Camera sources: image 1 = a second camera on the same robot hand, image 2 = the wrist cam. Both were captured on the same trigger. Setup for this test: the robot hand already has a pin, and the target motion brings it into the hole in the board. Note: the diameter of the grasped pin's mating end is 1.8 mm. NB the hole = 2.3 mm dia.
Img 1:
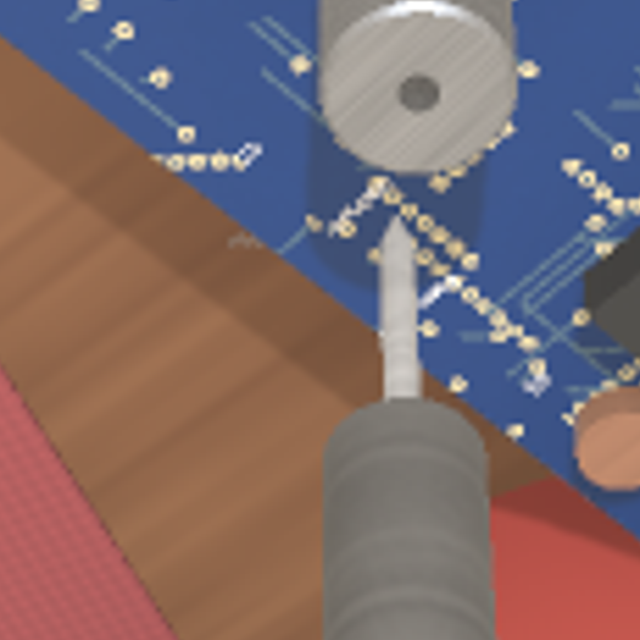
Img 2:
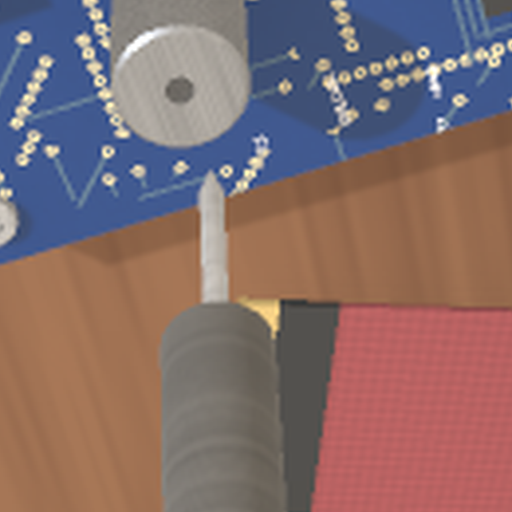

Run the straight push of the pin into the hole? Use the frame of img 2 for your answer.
Not yet. Move the pin 2.1 mm to the left and 2.7 mm nearer to the camera. Then slide it straight in.
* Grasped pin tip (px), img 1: [396, 217]
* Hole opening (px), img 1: [418, 93]
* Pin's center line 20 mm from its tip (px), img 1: [403, 455]
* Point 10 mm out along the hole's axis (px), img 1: [423, 201]
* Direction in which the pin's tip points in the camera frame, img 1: [0.00, -0.77, 0.64]
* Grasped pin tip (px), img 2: [210, 172]
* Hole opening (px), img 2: [180, 90]
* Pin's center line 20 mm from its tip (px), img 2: [217, 342]
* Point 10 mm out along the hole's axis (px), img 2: [182, 168]
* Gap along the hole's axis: 6.9 mm
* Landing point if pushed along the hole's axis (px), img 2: [208, 119]
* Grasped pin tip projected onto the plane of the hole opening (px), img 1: [393, 144]
